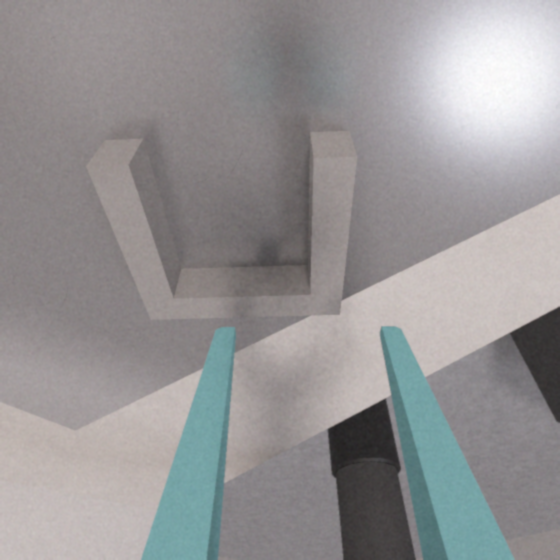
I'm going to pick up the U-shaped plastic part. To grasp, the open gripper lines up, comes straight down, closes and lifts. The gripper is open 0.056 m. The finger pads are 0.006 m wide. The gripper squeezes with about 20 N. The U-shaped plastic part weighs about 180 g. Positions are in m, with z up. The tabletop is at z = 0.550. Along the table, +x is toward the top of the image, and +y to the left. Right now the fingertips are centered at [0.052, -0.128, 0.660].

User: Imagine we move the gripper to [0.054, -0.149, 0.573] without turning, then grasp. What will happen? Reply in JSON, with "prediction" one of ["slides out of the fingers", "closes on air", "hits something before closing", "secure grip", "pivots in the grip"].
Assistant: {"prediction": "secure grip"}

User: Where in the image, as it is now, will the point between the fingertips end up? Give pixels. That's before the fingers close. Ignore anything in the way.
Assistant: [336, 201]

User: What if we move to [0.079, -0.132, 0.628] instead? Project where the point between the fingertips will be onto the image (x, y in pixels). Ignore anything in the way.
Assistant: [316, 225]

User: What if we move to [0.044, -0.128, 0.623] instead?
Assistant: [302, 277]

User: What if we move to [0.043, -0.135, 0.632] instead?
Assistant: [318, 294]

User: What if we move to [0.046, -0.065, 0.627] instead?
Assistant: [165, 282]
